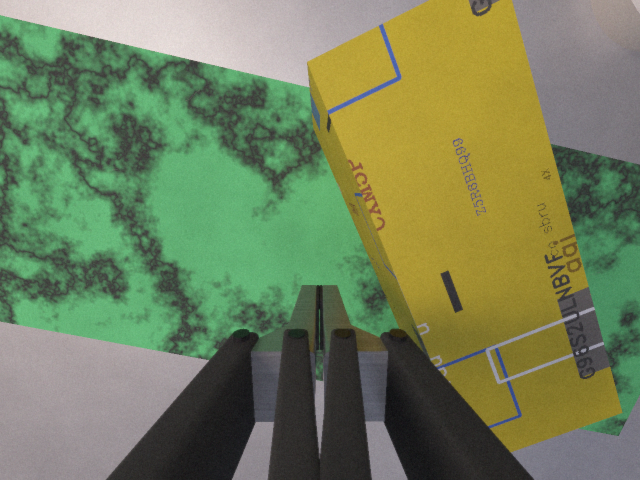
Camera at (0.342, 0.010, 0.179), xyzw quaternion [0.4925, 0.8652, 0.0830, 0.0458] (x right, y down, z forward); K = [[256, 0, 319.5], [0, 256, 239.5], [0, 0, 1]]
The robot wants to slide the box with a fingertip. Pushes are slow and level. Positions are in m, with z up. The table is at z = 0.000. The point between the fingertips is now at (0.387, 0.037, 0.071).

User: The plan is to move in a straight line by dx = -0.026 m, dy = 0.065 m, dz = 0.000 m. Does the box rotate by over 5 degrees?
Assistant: Yes

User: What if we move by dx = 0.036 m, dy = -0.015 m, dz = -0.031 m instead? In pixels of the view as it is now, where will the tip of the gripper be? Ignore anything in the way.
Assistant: (266, 320)
